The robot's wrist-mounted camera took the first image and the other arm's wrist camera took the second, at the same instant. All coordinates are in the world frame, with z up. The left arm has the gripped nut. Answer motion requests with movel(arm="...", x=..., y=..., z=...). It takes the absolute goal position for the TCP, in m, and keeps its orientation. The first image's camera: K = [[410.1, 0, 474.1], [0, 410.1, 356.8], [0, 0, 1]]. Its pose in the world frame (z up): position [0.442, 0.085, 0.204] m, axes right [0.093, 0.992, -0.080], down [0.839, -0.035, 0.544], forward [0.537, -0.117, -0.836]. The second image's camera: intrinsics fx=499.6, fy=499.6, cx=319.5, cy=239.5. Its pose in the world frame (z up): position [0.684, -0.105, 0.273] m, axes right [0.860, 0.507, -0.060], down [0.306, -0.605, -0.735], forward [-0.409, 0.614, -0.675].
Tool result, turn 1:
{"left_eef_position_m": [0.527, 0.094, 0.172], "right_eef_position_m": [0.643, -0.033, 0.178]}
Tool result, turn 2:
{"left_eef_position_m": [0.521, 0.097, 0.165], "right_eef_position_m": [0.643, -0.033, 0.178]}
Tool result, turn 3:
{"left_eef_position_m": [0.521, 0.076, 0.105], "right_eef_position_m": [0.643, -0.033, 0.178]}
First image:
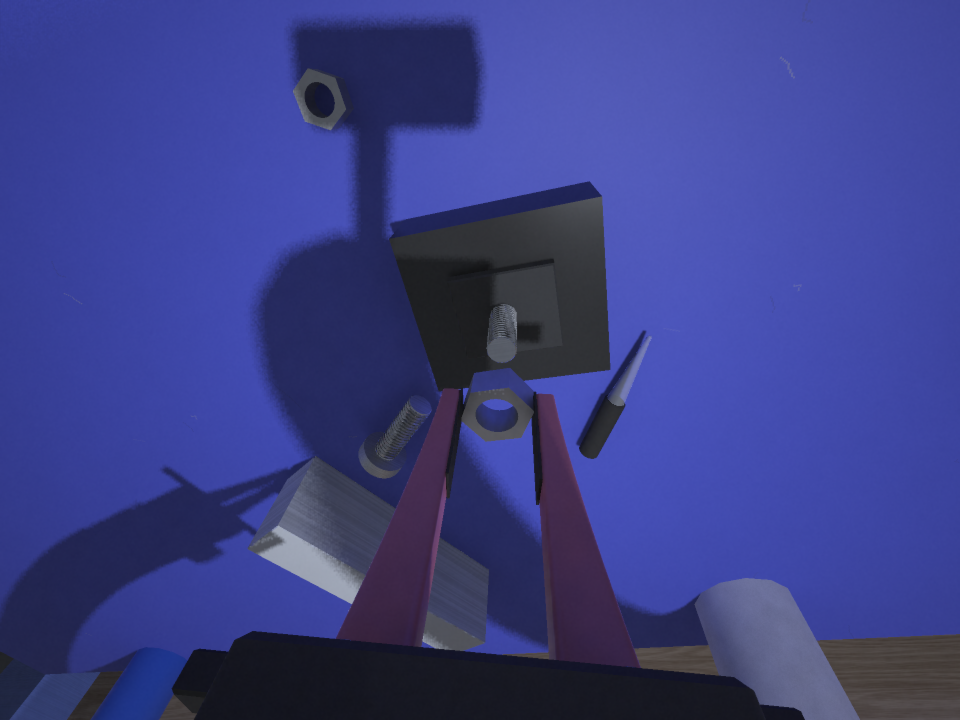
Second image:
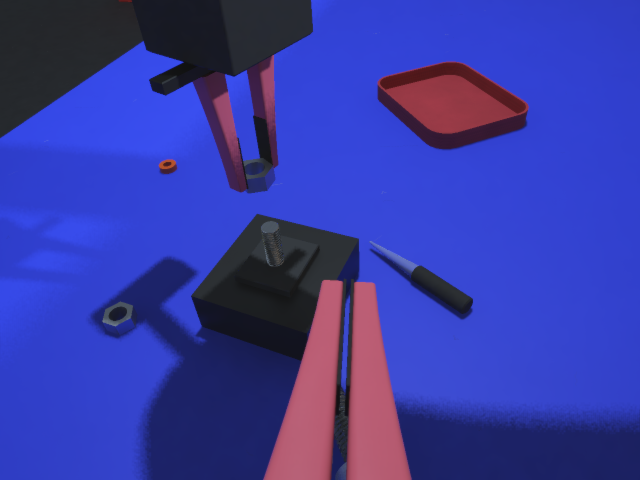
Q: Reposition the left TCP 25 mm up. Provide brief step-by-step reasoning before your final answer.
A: Now at [0.521, 0.076, 0.105]
Move by [0.000, 0.000, 0.025]
x: 0.521 + 0.000 = 0.521
y: 0.076 + 0.000 = 0.076
z: 0.105 + 0.025 = 0.130
Final answer: movel(arm="left", x=0.521, y=0.076, z=0.130)
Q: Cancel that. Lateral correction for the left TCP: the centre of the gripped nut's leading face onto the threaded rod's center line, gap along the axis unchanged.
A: movel(arm="left", x=0.525, y=0.076, z=0.105)
